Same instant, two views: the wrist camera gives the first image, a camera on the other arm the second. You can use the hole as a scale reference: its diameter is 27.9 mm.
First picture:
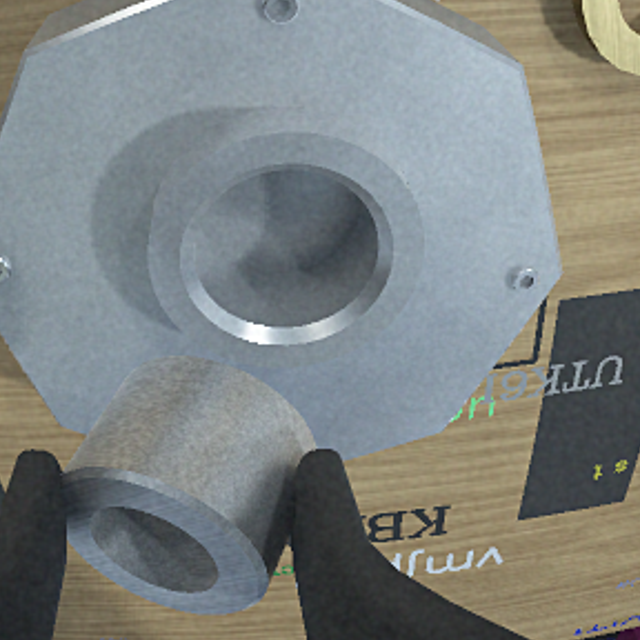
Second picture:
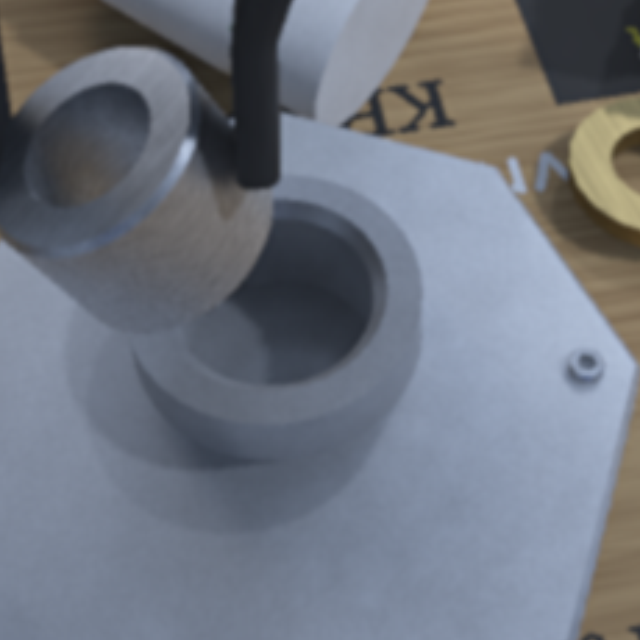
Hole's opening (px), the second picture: (272,289)

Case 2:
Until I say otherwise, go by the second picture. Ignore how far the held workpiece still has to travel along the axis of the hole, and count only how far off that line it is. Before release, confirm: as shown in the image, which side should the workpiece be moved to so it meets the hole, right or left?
Right

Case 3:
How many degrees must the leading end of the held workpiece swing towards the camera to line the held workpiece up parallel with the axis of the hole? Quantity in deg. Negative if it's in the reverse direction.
2
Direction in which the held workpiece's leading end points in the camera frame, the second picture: [0.43, 0.59, 0.69]
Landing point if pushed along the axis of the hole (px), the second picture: (195,352)
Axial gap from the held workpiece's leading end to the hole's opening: 27 mm
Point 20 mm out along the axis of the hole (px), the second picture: (261,196)
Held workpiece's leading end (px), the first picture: (215,435)
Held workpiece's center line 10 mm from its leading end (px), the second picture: (128,185)

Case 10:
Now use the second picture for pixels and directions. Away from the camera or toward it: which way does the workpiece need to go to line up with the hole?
away

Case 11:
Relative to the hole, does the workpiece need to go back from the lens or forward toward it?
Back from the lens, 8 mm.

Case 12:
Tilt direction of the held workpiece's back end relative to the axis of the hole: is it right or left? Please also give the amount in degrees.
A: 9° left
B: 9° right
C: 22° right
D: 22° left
D

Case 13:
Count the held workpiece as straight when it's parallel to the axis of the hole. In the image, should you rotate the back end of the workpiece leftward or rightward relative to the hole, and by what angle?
Rightward, 22°
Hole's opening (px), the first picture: (287,260)
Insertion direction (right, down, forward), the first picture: [0.04, -0.47, 0.88]
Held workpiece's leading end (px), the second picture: (170,227)
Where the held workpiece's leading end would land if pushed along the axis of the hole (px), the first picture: (216,312)
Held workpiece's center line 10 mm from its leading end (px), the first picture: (184,494)

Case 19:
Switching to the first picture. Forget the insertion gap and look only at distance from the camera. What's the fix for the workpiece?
Move it toward the camera.

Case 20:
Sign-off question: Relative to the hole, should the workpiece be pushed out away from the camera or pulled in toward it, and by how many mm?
In toward the camera, 9 mm
